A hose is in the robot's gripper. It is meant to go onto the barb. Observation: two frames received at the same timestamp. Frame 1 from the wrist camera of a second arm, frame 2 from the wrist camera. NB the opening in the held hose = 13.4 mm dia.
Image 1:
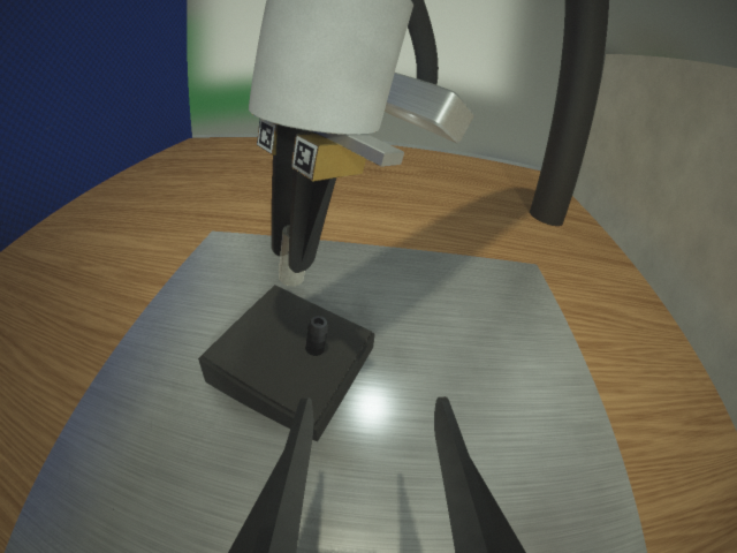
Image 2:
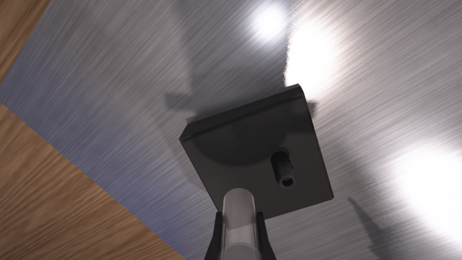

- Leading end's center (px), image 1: x=291, y=278
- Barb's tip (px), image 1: x=318, y=321
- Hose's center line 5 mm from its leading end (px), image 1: x=291, y=271
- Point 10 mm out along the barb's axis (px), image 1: x=320, y=310
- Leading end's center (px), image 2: x=238, y=200
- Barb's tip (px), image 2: x=287, y=182
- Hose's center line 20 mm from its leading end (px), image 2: x=239, y=229
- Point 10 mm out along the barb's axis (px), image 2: x=291, y=192
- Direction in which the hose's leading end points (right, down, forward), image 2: [0.00, -0.34, 0.94]
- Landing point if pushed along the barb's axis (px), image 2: x=238, y=183
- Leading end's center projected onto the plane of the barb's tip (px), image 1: x=289, y=294

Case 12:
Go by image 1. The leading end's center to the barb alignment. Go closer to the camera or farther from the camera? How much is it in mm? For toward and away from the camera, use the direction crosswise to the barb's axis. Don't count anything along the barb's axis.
21.2 mm closer

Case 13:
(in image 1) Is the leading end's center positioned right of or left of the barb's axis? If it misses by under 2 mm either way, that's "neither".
Left

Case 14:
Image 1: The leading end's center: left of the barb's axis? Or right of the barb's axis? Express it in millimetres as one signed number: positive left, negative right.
20.3

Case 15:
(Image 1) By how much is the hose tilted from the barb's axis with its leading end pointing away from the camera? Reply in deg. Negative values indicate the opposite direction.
-1

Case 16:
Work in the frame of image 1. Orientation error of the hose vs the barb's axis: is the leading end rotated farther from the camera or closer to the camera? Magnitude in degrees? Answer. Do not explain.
1° closer
